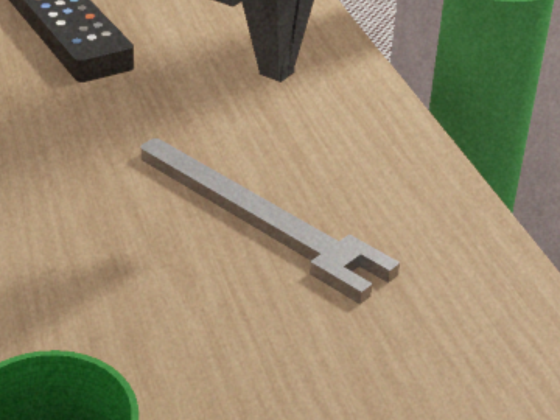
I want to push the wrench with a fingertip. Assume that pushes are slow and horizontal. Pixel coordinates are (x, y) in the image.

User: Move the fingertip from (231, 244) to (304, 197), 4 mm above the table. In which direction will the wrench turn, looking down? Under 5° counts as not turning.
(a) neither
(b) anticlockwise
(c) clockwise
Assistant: b
